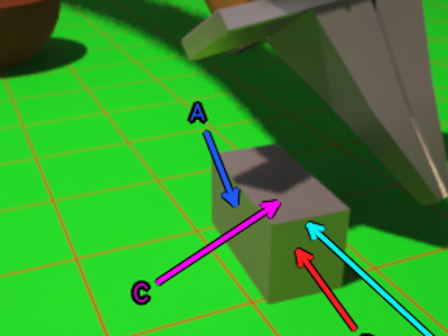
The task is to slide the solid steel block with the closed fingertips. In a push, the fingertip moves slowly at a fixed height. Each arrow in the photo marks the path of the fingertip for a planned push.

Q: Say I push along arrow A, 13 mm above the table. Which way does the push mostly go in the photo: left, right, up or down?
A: down

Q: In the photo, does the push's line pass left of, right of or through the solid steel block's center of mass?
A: Left of it

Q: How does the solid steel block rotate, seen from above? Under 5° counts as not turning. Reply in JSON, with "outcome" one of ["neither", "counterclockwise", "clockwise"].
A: {"outcome": "counterclockwise"}
